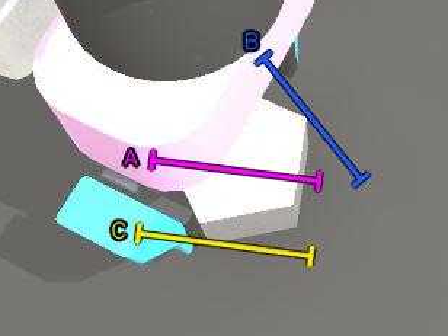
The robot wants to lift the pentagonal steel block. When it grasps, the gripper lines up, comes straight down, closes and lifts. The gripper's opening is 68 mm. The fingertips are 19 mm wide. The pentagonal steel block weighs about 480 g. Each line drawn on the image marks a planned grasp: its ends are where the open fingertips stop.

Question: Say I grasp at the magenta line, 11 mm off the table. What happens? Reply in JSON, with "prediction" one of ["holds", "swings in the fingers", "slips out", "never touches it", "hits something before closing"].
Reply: {"prediction": "holds"}
